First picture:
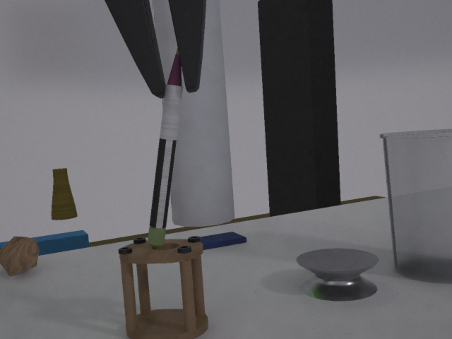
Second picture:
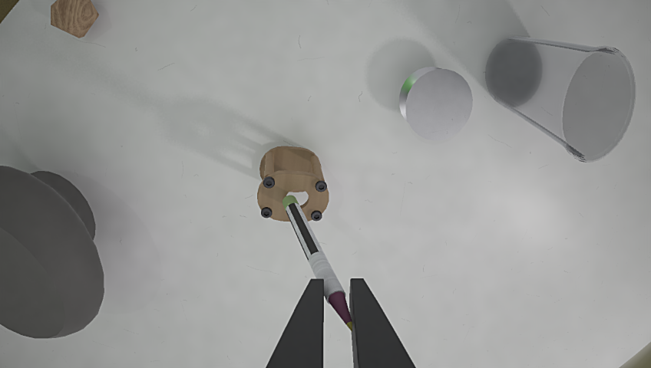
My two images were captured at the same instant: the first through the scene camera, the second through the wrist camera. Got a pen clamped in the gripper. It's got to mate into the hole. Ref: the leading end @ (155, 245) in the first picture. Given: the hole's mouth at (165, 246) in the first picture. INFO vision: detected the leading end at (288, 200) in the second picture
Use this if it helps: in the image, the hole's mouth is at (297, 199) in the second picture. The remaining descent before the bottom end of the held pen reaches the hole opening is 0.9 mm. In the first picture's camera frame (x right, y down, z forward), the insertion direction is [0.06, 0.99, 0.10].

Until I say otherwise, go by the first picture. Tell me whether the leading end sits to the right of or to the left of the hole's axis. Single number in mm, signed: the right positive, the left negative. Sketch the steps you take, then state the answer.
Leading end at (155, 245), hole at (165, 246)
Gap along the axis ≈ 0.9 mm
Pushed straight in, it lands at (155, 247)
Its miss has a component of 9.7 px to the left
Scale that way ≈ 2.27 px/mm
Offset = 9.7 / 2.27 = 4.3 mm
Final answer: -4.3
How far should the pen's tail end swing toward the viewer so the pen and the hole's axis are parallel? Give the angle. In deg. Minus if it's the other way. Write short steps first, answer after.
If it were straight, the pen would be seen about 77° from end-on
It's seen about 73° from end-on
Its tail end leans 77 - 73 = 4° toward the viewer, so its leading end points away from the viewer
Final answer: -4
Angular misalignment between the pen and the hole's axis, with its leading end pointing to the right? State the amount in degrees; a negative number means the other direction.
-11
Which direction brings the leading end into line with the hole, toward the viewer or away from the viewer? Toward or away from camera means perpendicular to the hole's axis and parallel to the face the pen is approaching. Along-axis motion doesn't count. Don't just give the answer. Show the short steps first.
The first picture: leading end at (155, 245), hole at (165, 246)
The second picture: leading end at (288, 200), hole at (297, 199)
Let g be the gap along the axis, d the offset away from the first picture's camera, and s the offset to the right in the first picture
s ≈ -4.3 mm
In the first picture it looks 1.1 mm out along the axis: 0.97 g + 0.23 d = 1.1
In the second picture it looks 0.1 mm out along the axis: 0.49 g - 0.86 d - 0.1 s = 0.1
Solving: g = 0.9 mm, d = 0.9 mm
Final answer: toward
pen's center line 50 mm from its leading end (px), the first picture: (168, 133)
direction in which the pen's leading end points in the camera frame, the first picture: [-0.13, 0.98, 0.14]
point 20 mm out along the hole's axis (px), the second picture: (299, 220)
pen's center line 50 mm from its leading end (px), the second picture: (318, 262)
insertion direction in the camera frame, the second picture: [-0.13, -0.45, 0.88]
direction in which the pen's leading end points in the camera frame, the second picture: [-0.32, -0.46, 0.83]
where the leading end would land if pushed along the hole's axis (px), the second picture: (288, 199)
